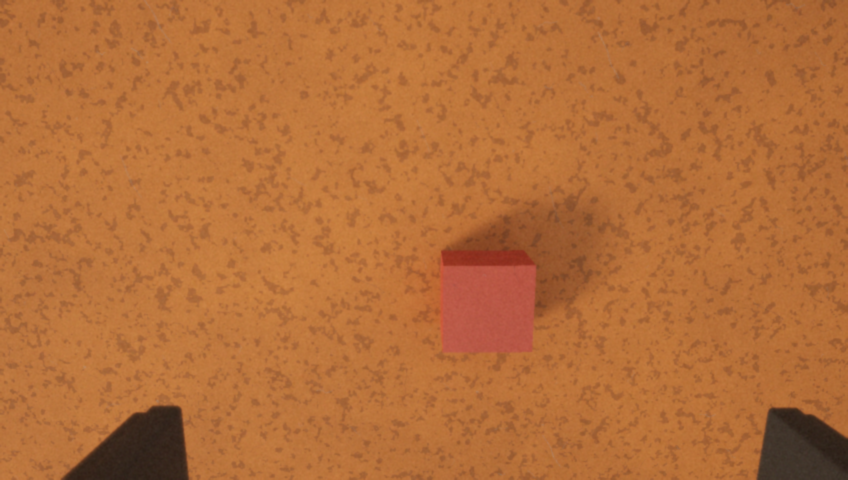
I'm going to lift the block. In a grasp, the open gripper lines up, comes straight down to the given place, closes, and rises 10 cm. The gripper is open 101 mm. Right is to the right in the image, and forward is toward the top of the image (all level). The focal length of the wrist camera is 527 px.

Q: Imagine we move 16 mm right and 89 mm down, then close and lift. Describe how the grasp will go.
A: It's held firmly, and lifts cleanly.

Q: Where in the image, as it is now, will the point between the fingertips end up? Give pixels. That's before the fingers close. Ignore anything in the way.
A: [496, 300]

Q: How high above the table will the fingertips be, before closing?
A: 18 mm
